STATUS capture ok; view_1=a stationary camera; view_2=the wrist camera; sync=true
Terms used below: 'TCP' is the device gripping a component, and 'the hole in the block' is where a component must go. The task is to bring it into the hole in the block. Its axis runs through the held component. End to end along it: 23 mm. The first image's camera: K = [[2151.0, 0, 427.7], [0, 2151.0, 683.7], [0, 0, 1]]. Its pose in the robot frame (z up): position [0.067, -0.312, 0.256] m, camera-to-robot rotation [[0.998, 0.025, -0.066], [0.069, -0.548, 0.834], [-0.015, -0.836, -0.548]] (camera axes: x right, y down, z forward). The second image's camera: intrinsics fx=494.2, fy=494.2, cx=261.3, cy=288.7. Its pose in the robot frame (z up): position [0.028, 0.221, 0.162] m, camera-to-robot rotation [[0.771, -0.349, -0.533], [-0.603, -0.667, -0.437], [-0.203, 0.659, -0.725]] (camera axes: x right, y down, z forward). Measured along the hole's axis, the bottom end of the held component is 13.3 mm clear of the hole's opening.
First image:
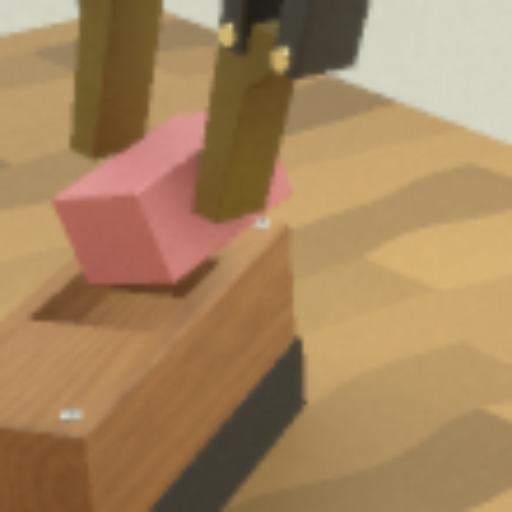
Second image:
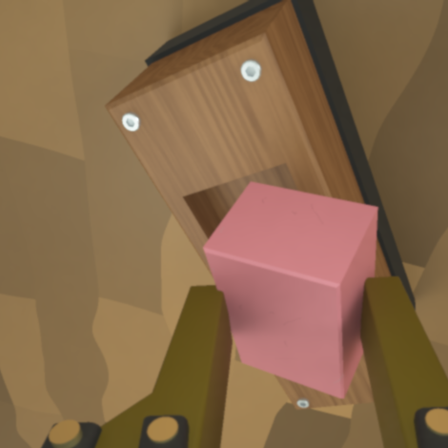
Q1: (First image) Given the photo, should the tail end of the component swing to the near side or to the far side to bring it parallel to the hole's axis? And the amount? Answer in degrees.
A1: Near side, 4°
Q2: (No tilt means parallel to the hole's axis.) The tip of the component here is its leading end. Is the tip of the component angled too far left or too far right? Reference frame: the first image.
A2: Too far right
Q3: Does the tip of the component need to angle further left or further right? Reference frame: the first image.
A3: Further left
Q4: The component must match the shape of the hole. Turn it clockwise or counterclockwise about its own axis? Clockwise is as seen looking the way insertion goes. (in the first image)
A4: Counterclockwise
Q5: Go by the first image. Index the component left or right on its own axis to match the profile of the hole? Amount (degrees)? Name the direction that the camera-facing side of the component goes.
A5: Right, 20°
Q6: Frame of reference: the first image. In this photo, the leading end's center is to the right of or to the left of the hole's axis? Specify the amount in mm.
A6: Right, 16.4 mm
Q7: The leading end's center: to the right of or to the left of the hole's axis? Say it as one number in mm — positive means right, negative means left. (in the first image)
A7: 16.4
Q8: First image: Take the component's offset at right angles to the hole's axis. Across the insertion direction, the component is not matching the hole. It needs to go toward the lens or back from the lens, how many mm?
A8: Back from the lens, 6.0 mm.
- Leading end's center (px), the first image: [192, 240]
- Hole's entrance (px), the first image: [127, 288]
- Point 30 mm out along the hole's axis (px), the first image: [115, 167]
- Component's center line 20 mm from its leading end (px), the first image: [159, 161]
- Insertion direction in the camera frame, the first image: [0.02, 0.84, 0.55]
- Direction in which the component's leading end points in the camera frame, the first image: [0.33, 0.80, 0.50]
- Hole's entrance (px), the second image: [267, 249]
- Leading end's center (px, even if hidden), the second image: [317, 261]
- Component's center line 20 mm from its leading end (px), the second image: [284, 324]
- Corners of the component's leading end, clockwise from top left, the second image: [254, 182], [375, 206], [370, 327], [277, 300]
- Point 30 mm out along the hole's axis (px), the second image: [243, 324]
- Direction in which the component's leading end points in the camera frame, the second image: [0.44, -0.73, 0.52]
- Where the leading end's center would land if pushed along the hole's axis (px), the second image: [323, 231]
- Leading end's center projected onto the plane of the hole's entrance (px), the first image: [197, 293]
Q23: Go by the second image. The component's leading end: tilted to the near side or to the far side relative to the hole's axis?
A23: Near side
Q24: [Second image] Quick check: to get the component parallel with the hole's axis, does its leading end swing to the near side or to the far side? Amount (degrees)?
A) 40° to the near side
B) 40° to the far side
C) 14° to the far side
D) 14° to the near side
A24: C
